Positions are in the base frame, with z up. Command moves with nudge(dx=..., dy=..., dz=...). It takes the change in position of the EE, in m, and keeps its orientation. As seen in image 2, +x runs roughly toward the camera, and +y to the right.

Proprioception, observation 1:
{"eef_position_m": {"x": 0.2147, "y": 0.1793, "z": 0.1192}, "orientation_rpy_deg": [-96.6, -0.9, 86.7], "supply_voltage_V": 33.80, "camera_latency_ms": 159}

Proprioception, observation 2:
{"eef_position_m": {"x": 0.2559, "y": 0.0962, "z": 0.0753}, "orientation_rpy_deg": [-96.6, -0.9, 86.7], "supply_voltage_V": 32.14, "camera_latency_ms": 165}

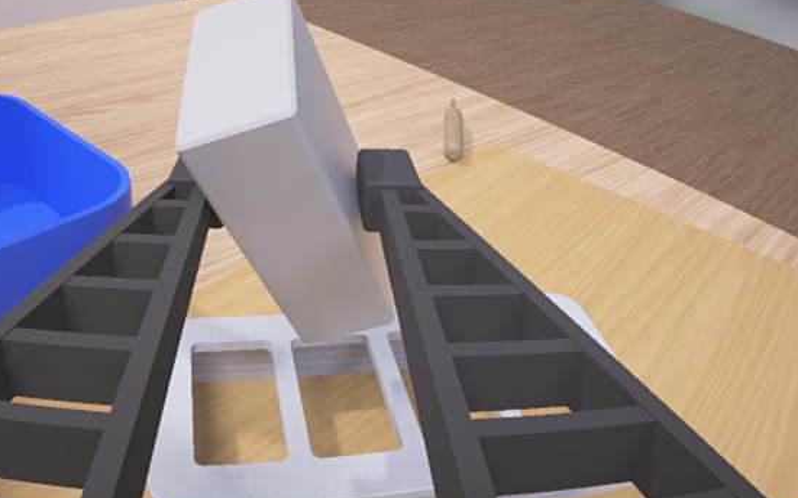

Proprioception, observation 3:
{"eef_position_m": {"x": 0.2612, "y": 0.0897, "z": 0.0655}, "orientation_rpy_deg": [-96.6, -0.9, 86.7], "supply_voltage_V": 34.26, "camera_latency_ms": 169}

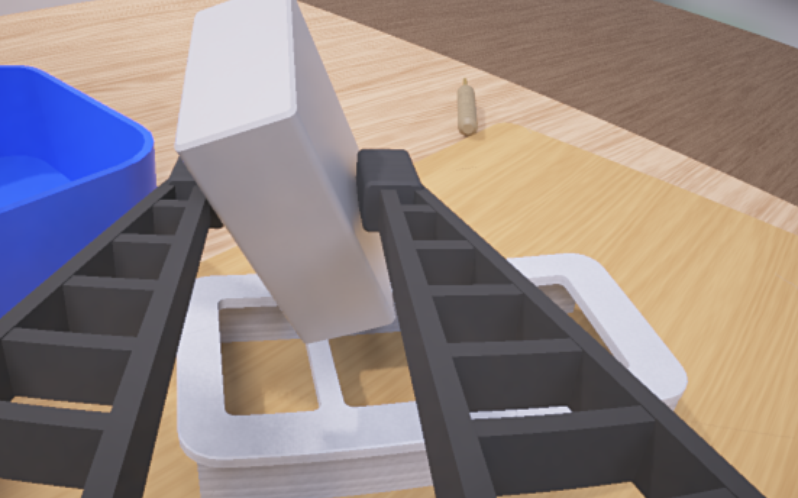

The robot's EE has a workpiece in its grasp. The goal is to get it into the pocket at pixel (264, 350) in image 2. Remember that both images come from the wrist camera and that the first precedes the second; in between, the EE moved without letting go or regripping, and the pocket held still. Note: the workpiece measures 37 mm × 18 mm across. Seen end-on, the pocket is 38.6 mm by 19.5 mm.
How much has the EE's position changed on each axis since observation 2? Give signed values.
{"x": 0.0053, "y": -0.0065, "z": -0.0098}
